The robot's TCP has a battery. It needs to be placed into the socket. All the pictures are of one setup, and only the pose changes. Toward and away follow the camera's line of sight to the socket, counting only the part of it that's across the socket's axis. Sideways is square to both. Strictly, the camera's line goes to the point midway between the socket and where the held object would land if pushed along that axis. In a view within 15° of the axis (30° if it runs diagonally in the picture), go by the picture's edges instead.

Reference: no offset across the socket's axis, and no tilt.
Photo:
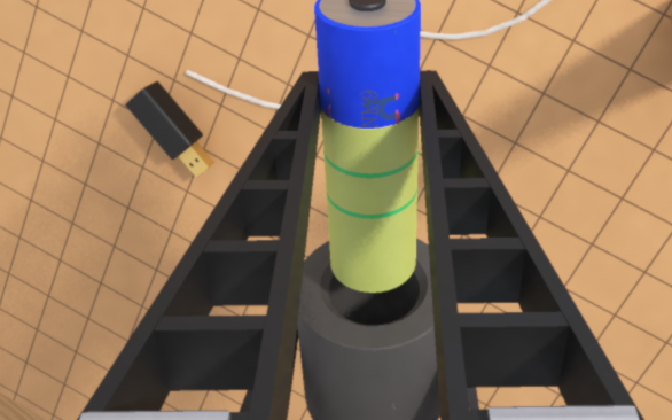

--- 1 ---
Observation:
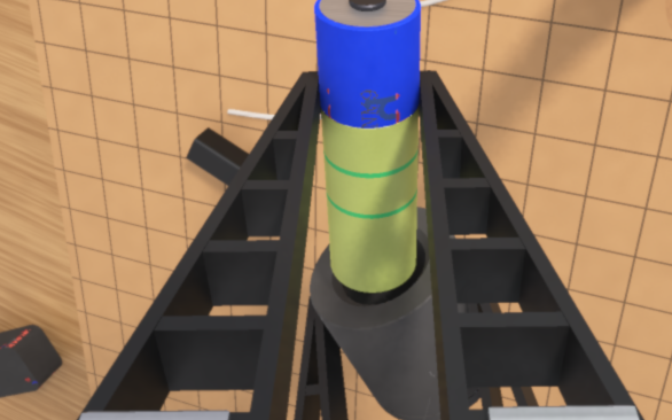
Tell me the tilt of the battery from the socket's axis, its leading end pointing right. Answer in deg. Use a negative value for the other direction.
-20
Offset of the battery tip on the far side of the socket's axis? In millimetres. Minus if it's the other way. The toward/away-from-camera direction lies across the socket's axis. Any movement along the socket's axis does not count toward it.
-4
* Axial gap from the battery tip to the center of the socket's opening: 6 mm

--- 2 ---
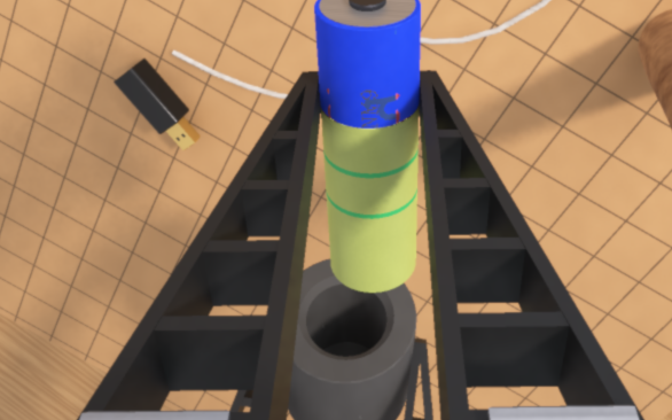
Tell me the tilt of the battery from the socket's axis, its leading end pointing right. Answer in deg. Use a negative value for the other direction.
3
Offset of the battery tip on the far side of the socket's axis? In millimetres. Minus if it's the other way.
-6
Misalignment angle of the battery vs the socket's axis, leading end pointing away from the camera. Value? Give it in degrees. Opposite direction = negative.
-10
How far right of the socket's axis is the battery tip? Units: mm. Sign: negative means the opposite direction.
7
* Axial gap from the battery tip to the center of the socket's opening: 36 mm

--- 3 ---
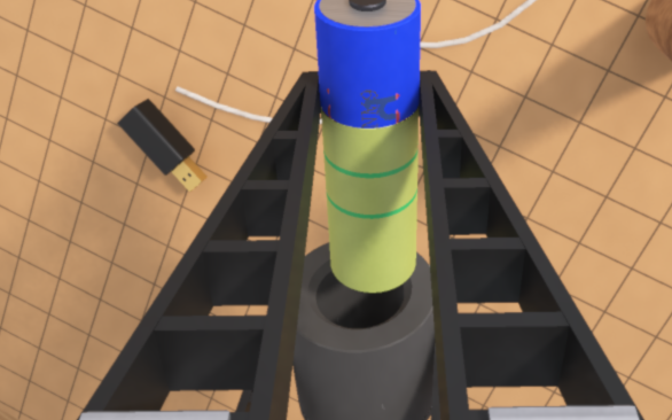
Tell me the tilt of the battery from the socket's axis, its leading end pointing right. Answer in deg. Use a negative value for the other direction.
-2
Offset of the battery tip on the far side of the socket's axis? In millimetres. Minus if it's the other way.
-4
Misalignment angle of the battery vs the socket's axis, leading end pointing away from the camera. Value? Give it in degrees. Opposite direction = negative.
1
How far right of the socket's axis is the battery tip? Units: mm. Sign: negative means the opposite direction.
4
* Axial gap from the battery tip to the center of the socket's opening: 13 mm

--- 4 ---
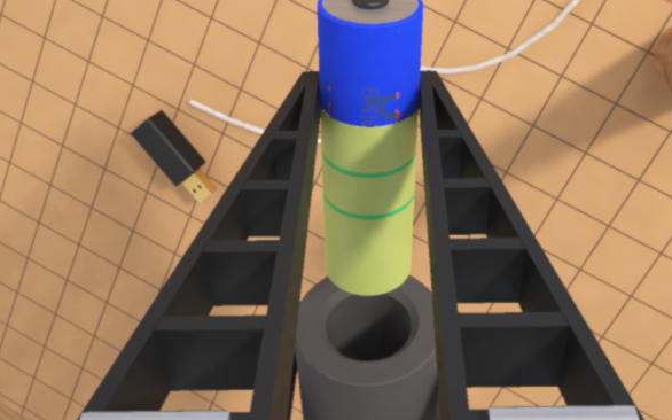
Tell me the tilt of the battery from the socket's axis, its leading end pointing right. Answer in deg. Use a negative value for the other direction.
-2
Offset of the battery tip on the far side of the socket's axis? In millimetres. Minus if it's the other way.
-4
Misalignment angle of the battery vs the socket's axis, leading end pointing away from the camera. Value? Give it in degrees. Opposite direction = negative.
-2
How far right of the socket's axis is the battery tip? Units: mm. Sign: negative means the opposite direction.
0
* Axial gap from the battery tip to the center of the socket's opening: 25 mm

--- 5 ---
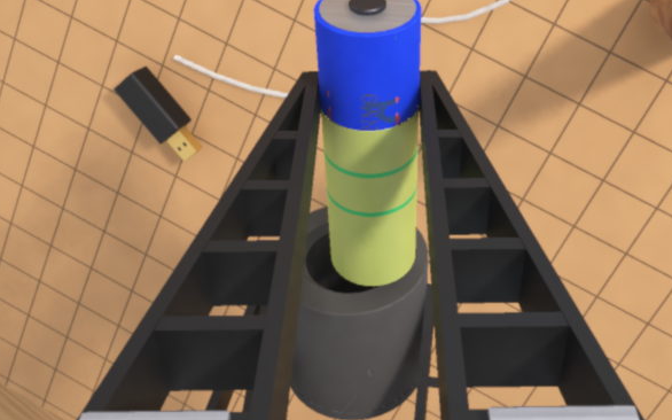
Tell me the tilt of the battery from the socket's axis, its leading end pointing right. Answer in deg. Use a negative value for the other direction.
0
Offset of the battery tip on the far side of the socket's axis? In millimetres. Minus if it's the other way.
-5
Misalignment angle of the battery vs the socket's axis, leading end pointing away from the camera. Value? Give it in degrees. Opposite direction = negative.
3
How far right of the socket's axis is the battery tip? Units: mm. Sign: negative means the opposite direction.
6
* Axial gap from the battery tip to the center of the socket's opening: 4 mm

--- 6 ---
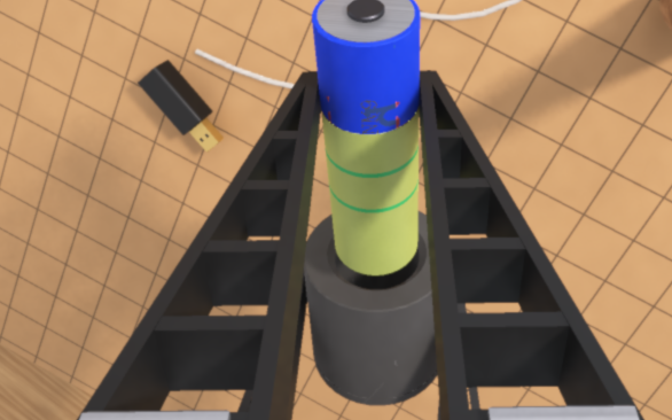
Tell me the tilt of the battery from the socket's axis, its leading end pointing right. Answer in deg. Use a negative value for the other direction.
1
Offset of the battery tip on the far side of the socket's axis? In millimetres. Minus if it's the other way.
-8
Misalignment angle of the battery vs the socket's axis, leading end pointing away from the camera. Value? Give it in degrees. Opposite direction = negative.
5
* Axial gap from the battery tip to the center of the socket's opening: 12 mm

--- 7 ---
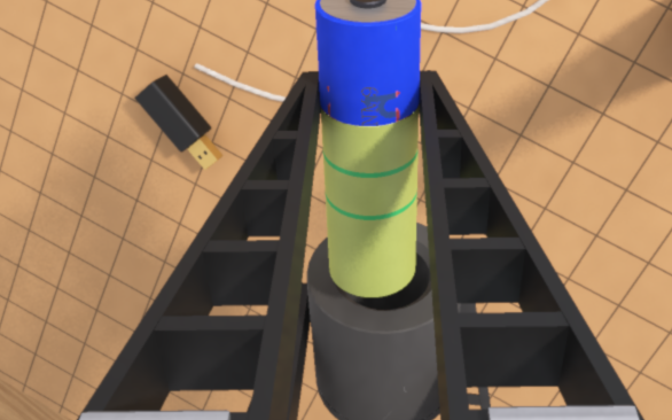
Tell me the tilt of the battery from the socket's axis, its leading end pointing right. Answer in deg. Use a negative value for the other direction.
0
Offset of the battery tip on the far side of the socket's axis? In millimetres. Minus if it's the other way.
-6
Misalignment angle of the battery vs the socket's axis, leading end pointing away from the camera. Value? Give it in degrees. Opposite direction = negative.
-2
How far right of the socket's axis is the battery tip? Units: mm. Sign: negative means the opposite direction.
-3
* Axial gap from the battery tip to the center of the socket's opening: 8 mm
